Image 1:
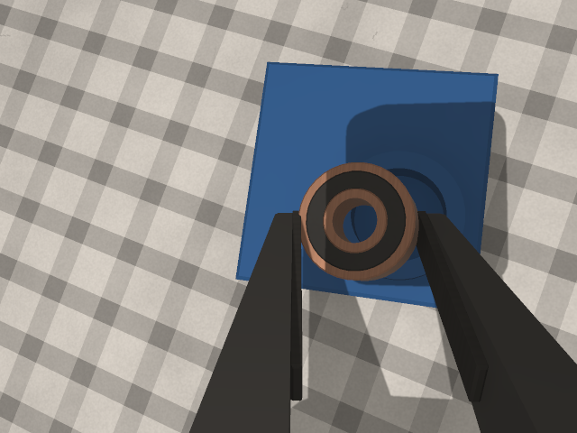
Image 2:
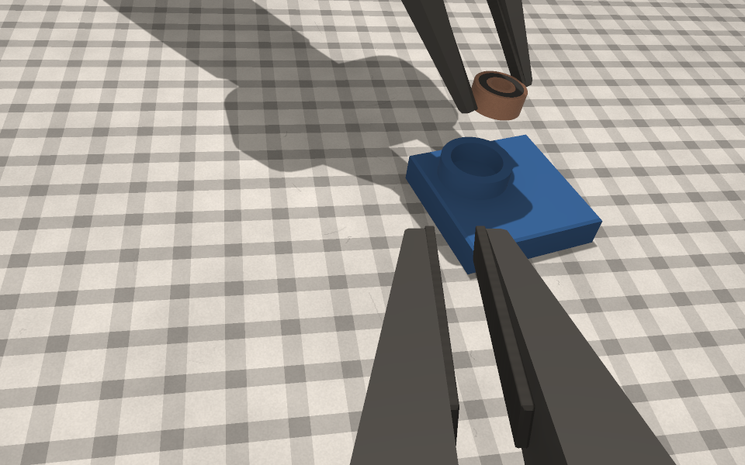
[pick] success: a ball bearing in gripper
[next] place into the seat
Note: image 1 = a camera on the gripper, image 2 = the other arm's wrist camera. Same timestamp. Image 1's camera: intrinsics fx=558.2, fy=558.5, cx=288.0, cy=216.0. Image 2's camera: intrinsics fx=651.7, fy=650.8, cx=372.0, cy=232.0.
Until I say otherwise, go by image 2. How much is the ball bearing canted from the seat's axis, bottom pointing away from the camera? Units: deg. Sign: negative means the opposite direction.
-4.3
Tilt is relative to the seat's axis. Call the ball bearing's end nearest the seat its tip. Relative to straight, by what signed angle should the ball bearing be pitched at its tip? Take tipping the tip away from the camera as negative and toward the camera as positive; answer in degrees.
-4.3°
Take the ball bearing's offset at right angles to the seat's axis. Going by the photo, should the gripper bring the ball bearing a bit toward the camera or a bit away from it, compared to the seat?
A bit toward the camera, 8.8 mm.
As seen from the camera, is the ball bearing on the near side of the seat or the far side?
far
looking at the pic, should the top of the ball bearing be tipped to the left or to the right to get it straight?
left
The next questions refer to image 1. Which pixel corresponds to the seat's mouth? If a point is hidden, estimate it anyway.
(397,214)
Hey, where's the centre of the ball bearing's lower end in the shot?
(363,225)
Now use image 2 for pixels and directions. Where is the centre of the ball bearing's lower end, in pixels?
(493,105)
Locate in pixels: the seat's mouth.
(477,159)
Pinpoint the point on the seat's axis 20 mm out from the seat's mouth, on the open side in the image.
(487,122)
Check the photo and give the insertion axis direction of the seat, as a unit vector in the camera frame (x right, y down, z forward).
[-0.10, 0.70, 0.71]
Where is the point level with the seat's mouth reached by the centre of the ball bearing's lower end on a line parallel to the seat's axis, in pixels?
(482,148)
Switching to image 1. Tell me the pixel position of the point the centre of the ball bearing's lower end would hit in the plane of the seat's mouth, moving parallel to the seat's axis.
(370,236)
